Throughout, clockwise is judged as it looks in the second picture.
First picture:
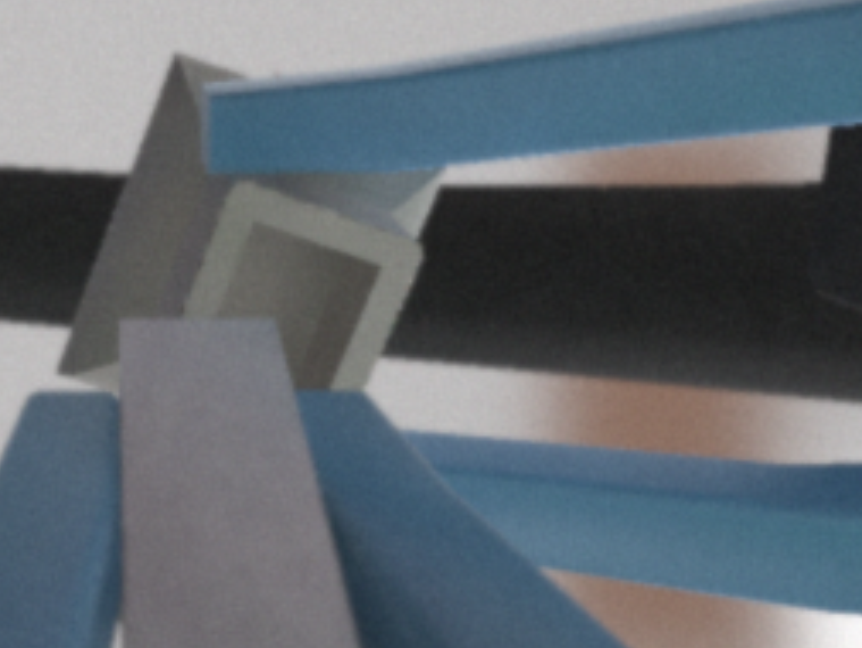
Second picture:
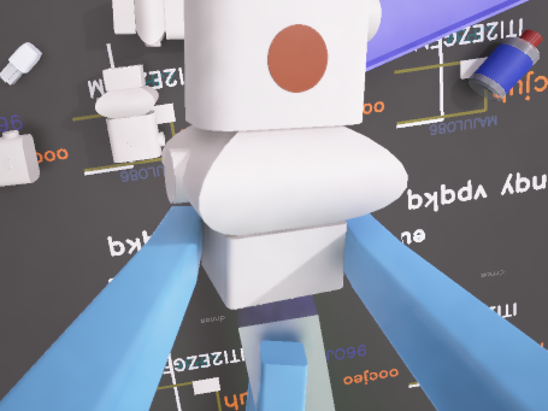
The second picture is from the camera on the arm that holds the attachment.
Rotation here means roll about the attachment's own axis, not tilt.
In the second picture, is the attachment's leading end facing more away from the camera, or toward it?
away
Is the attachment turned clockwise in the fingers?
no
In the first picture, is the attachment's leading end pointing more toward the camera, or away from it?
toward
